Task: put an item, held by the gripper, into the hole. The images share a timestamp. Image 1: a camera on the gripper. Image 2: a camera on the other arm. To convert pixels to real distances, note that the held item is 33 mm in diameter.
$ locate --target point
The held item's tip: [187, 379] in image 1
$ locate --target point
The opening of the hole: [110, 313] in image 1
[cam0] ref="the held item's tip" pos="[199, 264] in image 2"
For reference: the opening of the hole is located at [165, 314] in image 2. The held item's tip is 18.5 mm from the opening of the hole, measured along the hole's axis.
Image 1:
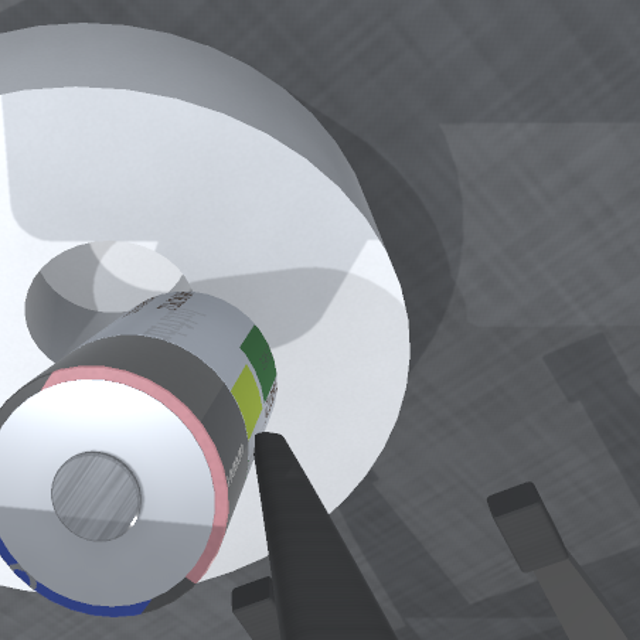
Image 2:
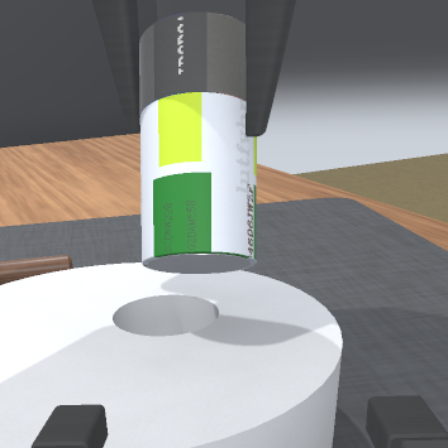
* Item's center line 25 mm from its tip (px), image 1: [158, 416]
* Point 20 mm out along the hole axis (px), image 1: [108, 377]
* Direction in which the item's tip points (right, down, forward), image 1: [0.25, -0.16, 0.96]
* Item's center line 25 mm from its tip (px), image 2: [198, 176]
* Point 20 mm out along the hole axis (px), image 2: [161, 251]
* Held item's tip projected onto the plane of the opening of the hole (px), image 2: [201, 324]
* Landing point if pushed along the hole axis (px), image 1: [182, 320]

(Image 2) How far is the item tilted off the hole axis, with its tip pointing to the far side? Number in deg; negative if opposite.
-28.5

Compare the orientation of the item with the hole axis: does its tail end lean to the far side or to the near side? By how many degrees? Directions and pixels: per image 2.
28.5 deg to the far side

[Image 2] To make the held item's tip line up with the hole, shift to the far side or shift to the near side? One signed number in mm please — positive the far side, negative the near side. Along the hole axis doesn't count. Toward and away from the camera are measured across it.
9.6

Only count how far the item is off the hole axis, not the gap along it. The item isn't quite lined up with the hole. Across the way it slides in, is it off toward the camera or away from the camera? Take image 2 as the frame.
toward

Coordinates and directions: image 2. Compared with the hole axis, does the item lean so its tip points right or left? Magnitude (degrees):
2.5 deg left

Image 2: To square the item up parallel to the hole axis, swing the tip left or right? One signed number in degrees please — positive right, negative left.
2.5
